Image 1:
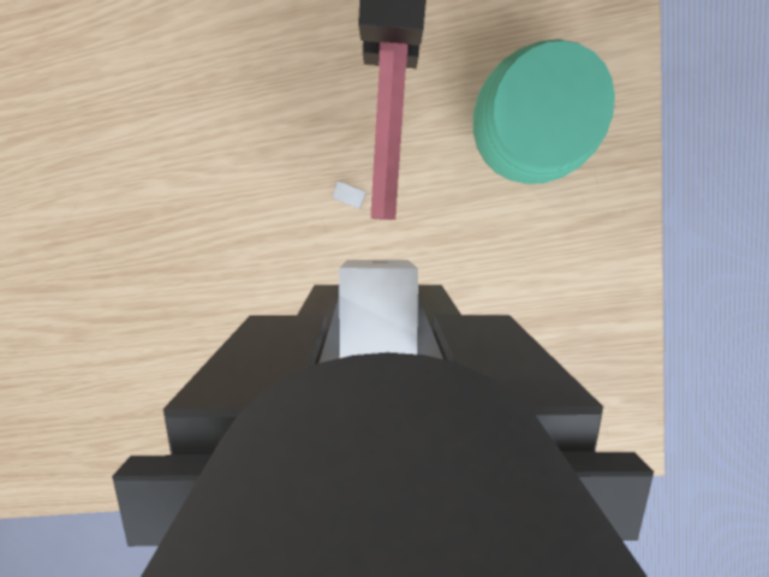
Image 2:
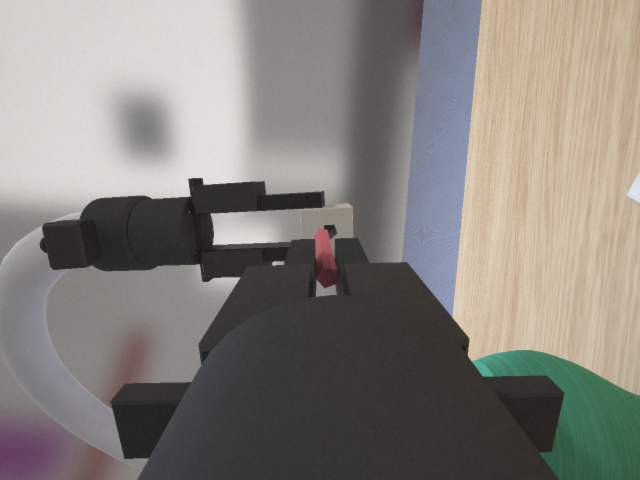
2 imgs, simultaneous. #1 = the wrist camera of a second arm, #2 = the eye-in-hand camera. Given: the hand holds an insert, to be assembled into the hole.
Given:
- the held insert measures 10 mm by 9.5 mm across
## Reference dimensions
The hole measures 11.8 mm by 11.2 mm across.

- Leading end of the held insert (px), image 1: x=382, y=219
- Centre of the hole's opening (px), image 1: x=384, y=262
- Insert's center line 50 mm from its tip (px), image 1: x=391, y=84
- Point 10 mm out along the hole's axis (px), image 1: x=384, y=237
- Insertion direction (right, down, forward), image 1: [0.00, 0.99, 0.17]
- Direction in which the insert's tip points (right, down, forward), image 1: [-0.06, 0.99, 0.14]
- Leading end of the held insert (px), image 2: x=321, y=234
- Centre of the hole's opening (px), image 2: x=329, y=231
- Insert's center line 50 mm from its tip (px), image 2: x=324, y=255
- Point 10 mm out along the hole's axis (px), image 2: x=330, y=233
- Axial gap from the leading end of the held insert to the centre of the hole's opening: 17.4 mm
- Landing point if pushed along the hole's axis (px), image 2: x=321, y=231
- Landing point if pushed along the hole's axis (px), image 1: x=382, y=263
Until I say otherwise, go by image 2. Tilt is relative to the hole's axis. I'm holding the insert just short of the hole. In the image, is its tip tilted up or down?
Up
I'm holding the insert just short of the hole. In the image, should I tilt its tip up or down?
Down
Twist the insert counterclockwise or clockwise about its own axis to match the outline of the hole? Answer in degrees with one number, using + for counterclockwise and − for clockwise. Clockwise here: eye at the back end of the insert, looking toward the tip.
17
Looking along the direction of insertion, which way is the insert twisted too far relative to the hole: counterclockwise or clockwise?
clockwise
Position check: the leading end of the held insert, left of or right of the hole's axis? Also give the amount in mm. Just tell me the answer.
Left, 6.0 mm
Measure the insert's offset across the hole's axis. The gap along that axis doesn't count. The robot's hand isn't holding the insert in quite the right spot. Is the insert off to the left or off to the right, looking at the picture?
It's off to the left.
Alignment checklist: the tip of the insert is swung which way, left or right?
left
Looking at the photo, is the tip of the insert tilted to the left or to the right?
To the left.
